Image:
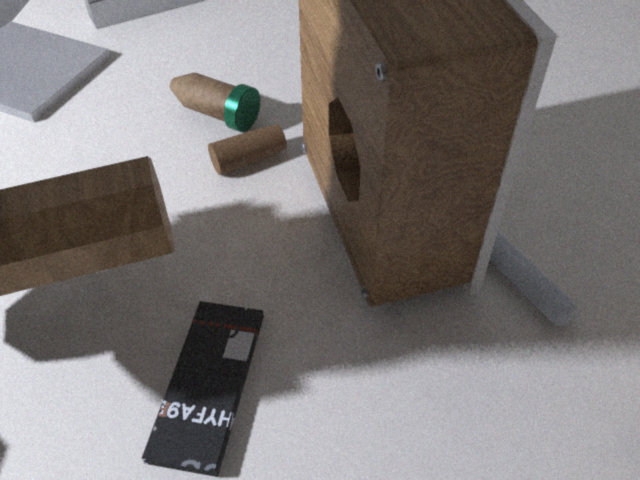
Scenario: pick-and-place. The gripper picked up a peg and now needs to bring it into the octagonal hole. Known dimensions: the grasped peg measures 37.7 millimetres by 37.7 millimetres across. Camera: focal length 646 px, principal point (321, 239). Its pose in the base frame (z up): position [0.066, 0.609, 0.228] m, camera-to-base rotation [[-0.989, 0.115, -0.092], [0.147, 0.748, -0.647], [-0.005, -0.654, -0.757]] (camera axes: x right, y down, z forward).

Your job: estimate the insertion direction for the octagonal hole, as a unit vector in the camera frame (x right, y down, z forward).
[0.96, -0.22, 0.18]
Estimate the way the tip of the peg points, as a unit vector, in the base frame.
[-0.99, -0.14, 0.04]
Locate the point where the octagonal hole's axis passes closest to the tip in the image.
(156, 188)
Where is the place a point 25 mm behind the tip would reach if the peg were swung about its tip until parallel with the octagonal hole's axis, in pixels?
(96, 217)
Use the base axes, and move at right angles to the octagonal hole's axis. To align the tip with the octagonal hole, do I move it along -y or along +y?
+y
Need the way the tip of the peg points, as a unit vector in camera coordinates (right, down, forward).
[0.96, -0.25, 0.15]
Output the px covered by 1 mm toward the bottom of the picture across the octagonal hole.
2.6
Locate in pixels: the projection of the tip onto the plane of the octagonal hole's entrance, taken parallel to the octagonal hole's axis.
(340, 168)
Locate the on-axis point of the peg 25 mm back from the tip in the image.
(97, 220)
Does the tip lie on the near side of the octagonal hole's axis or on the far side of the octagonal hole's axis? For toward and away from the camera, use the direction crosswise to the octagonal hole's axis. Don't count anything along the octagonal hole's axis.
far side
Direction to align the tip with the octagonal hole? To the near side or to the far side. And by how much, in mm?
10.7 mm to the near side
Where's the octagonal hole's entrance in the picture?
(343, 151)
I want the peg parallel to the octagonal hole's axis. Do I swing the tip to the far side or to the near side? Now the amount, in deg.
1° to the far side
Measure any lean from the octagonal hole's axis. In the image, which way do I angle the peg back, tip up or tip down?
Tip down
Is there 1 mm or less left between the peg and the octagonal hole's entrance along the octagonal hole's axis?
no
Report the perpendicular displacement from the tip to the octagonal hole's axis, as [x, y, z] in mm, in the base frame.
[-0.5, 3.4, 11.9]
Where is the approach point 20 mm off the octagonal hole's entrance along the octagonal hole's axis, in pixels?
(294, 161)
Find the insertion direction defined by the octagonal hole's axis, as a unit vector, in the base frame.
[-0.99, -0.14, 0.00]
